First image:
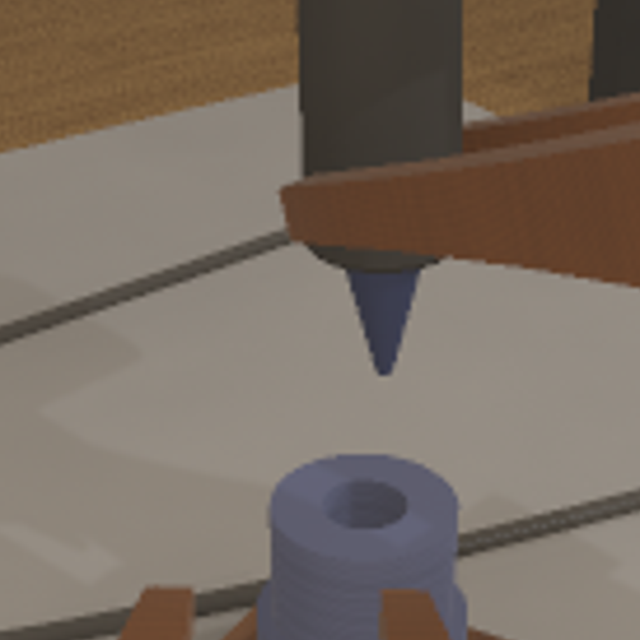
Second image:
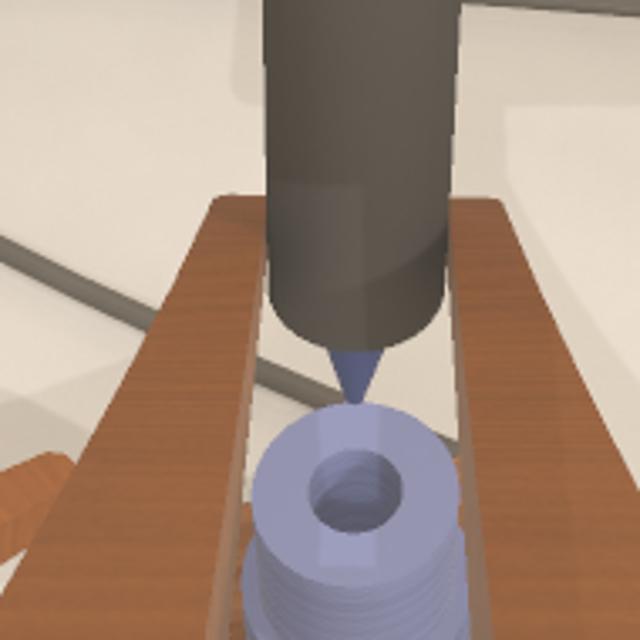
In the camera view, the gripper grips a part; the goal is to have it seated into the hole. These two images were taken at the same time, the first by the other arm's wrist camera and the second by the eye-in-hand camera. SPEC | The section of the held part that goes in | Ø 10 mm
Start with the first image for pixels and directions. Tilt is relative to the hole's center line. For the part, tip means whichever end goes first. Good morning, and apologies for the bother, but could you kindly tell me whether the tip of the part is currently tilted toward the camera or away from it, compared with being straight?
Toward

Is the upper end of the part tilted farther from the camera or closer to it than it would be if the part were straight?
farther

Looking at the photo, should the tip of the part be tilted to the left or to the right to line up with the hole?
To the left.

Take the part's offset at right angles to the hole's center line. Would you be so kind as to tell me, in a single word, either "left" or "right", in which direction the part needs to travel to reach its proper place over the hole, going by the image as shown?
left

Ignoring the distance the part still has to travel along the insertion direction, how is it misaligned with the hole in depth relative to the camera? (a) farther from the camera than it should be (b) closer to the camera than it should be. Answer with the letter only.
b

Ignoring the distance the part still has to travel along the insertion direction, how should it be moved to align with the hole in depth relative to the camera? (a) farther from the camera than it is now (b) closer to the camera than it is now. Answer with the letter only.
a
